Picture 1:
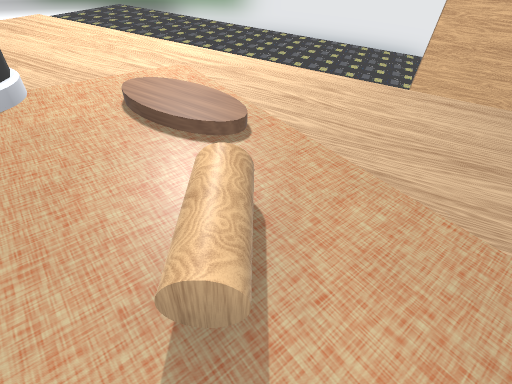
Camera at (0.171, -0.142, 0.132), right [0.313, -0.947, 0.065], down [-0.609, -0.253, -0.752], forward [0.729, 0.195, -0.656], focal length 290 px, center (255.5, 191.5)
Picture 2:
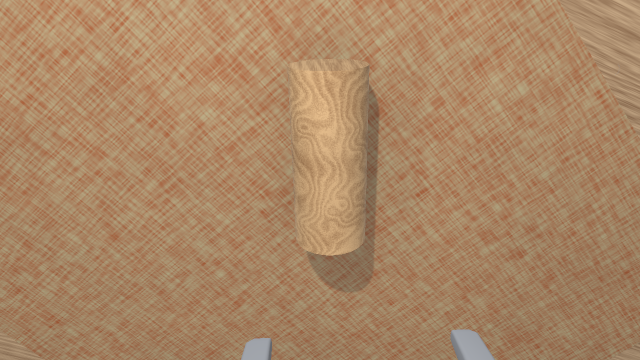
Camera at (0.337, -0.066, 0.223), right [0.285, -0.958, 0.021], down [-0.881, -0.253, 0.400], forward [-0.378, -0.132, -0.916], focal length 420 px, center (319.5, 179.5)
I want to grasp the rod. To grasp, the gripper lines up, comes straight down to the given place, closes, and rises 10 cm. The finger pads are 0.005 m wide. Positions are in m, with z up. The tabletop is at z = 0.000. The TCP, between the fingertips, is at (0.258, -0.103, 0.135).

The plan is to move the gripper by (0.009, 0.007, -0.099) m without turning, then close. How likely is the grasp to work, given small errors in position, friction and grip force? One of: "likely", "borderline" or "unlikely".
unlikely

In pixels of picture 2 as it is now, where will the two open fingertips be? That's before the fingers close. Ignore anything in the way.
(279, 169) and (381, 165)

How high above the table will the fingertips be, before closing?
0.036 m
